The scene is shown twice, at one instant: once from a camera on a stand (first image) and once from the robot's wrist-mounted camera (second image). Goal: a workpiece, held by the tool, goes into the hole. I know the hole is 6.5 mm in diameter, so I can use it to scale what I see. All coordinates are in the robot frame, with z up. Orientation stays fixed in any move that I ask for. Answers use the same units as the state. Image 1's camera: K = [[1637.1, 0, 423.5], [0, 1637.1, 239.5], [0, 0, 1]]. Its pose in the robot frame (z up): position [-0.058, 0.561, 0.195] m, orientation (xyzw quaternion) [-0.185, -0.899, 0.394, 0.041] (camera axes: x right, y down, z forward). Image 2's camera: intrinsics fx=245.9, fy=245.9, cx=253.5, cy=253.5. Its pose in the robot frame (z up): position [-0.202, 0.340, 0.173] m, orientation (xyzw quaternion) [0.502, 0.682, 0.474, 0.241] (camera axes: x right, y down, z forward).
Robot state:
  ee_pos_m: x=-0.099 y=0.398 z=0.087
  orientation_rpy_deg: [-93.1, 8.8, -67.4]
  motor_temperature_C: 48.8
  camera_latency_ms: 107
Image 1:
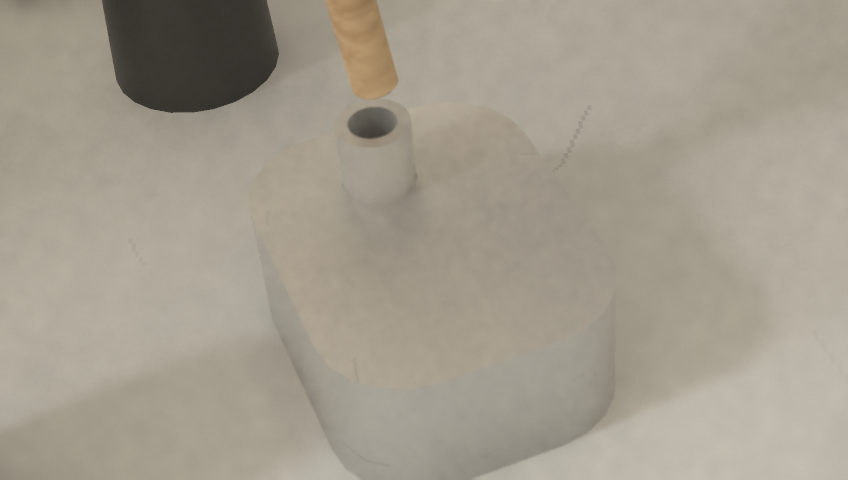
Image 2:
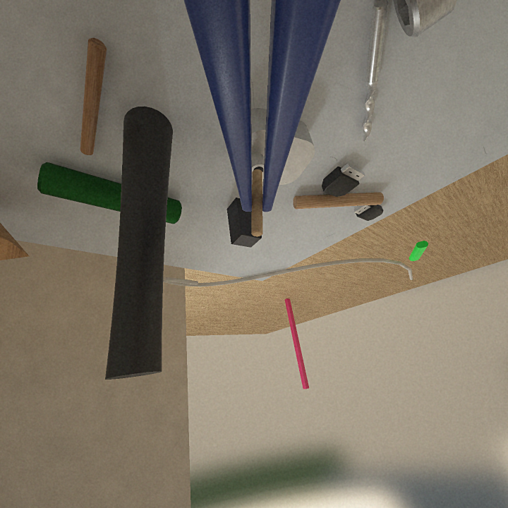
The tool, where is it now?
x=-0.099 y=0.398 z=0.087

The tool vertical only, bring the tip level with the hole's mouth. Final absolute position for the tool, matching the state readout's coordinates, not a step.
x=-0.099 y=0.398 z=0.083

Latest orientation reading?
[-93.1, 8.8, -67.4]
